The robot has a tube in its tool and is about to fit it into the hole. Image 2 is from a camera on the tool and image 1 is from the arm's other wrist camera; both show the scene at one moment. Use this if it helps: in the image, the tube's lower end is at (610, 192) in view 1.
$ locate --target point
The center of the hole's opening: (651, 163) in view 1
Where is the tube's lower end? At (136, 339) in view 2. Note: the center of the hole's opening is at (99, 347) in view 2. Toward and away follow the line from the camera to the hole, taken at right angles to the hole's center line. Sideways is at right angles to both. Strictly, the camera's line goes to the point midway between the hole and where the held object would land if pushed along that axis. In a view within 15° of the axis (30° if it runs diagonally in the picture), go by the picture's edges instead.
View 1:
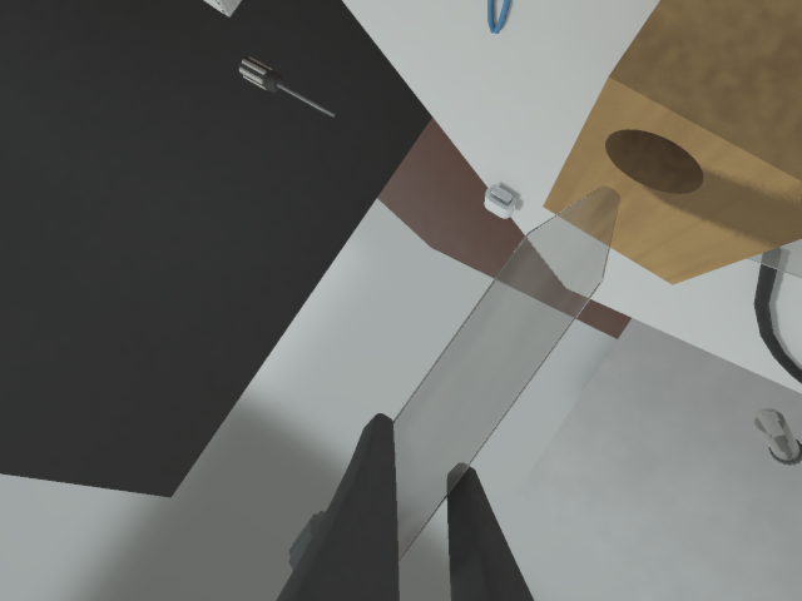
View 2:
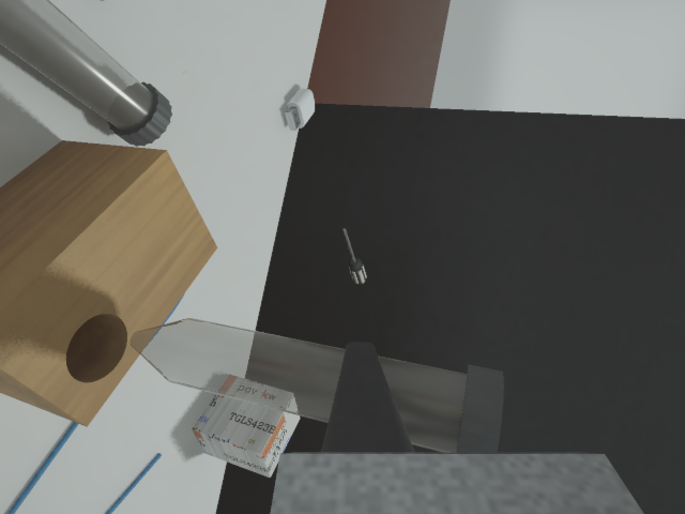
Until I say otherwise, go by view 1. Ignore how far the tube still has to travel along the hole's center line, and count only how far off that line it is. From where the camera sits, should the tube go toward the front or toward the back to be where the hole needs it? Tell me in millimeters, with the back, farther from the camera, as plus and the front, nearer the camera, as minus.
-6.9 mm
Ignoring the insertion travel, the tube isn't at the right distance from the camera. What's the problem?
It's too far from the camera.
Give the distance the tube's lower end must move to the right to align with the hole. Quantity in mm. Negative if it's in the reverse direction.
3.8
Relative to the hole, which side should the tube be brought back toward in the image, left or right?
Right
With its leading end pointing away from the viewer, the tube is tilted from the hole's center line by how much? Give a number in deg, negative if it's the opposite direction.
-3
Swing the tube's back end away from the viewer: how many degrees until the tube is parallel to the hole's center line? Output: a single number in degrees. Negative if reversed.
-3
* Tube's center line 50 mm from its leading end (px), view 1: (481, 371)
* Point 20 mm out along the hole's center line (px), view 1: (599, 240)
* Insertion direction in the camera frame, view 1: [0.56, -0.83, 0.02]
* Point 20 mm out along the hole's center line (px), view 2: (149, 363)
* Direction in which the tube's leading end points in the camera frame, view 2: [-0.95, -0.14, 0.28]
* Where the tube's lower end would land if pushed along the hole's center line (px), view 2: (119, 334)
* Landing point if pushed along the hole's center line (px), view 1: (627, 167)
